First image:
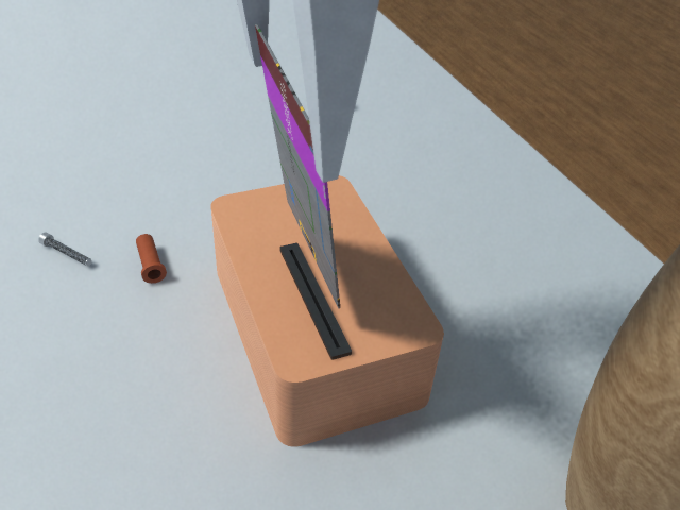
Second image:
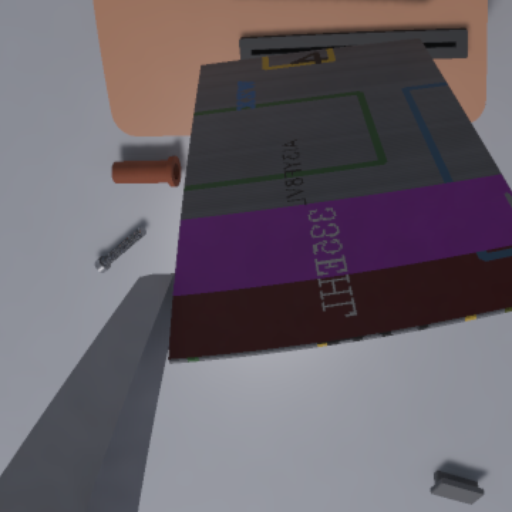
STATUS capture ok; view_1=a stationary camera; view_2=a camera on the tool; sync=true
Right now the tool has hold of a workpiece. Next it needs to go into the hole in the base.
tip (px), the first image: (312, 252)
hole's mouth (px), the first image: (313, 295)
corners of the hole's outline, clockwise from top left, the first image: (290, 251), (293, 250), (339, 344), (336, 345)
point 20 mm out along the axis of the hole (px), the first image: (314, 257)
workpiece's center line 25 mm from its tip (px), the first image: (306, 212)
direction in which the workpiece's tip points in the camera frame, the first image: [0.05, 0.56, 0.83]
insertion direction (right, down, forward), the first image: [-0.05, 0.73, 0.68]
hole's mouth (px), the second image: (353, 48)
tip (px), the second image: (311, 52)
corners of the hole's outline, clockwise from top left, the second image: (255, 50), (451, 42), (451, 46), (255, 54)
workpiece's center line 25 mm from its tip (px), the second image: (322, 102)
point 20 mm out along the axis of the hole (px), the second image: (350, 70)
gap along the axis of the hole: 0.013 m
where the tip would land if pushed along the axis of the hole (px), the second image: (316, 39)
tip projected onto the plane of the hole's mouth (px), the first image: (311, 276)

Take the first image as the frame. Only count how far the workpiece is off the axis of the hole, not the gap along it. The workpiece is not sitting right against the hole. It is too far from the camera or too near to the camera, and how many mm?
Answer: Too far from the camera, by 10 mm.

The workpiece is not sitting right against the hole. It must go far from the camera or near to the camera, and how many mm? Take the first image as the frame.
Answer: Near to the camera, by 10 mm.

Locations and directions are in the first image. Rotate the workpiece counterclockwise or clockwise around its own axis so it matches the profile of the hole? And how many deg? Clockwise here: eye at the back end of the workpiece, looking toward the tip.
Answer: 1° clockwise

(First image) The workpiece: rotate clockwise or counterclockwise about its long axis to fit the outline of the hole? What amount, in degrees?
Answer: 1° clockwise

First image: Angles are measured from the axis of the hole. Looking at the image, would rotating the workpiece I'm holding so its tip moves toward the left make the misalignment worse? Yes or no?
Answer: No

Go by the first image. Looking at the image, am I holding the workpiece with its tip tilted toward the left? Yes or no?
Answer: No

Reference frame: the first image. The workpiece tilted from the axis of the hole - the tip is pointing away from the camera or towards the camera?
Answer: away

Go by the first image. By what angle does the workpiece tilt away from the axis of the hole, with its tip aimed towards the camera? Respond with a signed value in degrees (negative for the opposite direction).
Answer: -13
